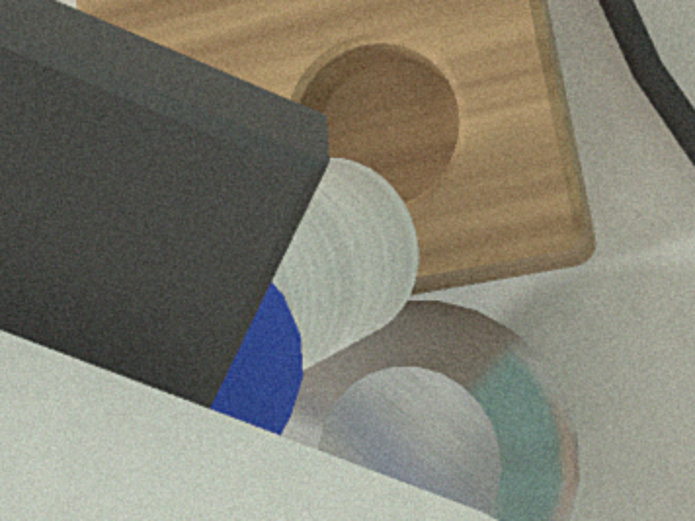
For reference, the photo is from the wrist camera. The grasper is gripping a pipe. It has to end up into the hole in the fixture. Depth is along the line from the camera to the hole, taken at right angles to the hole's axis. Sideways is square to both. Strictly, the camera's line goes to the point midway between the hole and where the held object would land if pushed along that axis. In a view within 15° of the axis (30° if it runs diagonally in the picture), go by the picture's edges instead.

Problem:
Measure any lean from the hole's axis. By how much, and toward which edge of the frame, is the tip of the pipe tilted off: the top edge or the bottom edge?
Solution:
18° toward the top edge
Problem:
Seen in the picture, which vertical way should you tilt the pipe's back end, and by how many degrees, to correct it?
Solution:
Up, 18°
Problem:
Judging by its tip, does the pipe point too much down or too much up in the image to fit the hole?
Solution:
up
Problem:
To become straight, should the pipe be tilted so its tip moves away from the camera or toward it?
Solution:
It should be tilted so its tip moves away from the camera.
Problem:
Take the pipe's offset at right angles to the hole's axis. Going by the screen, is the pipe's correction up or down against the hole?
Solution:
The correction is up on the screen.
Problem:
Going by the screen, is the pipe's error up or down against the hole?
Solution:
The error is down on the screen.
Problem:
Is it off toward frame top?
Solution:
No
